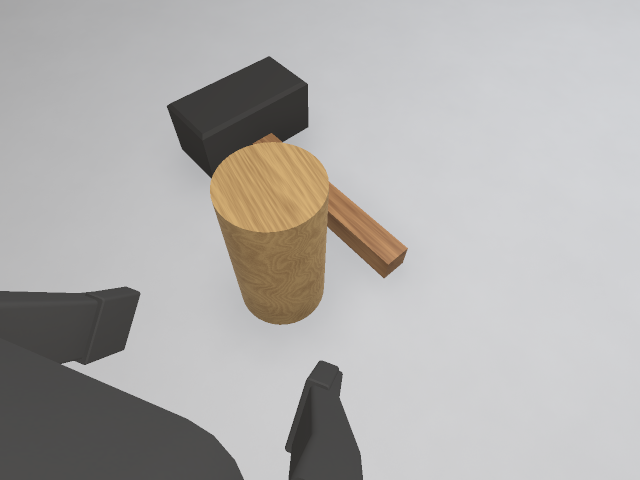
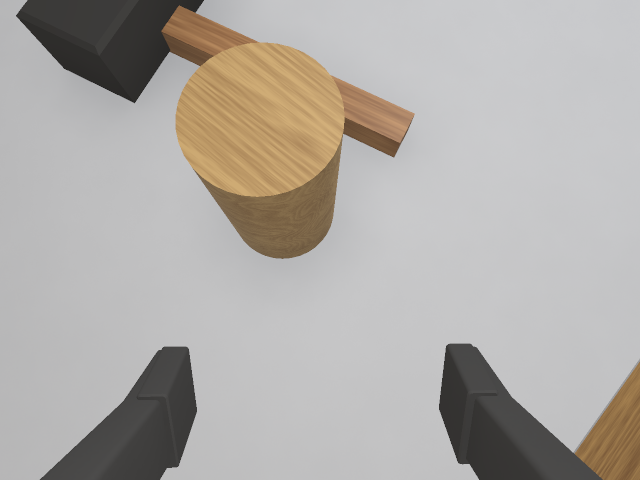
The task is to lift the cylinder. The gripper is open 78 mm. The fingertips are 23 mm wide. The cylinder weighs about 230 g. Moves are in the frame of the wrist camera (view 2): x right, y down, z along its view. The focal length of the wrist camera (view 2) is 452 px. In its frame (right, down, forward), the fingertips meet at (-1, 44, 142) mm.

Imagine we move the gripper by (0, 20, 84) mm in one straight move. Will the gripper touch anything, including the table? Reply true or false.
false

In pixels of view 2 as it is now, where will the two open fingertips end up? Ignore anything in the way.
(239, 367) and (395, 365)

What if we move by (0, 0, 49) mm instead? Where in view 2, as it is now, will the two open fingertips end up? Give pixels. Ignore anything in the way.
(226, 344) and (410, 342)

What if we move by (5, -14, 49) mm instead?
(237, 310) and (422, 308)

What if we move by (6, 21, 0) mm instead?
(211, 446) and (460, 443)
